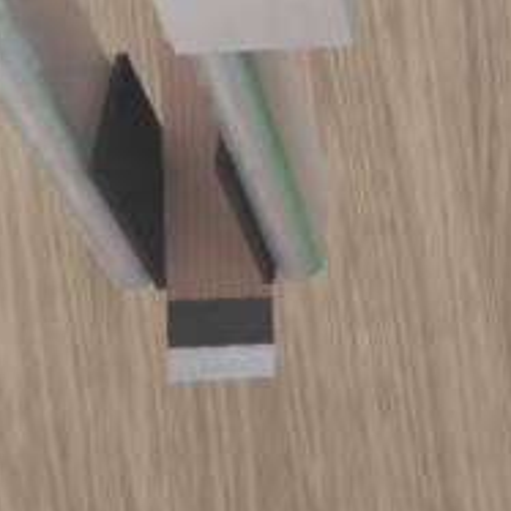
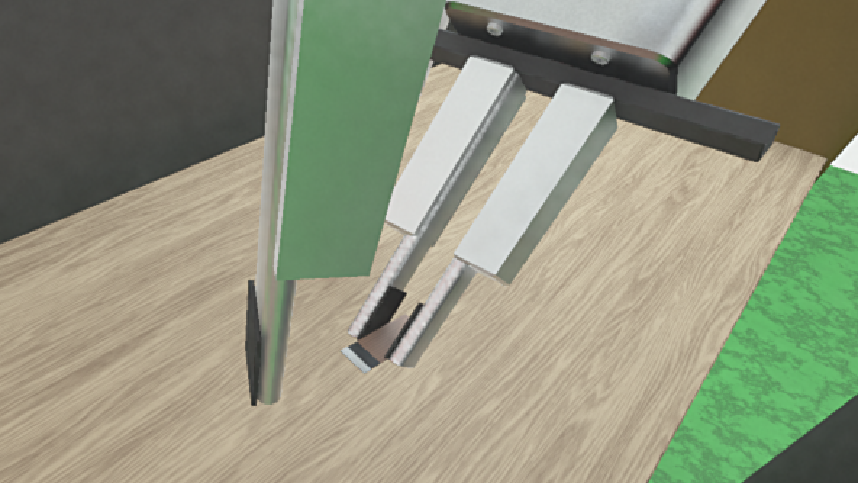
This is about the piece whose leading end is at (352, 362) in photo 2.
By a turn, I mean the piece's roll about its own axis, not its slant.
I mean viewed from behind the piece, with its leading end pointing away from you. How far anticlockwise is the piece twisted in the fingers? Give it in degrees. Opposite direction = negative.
11

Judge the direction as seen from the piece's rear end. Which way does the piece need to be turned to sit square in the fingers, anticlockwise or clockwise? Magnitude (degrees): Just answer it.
11° clockwise
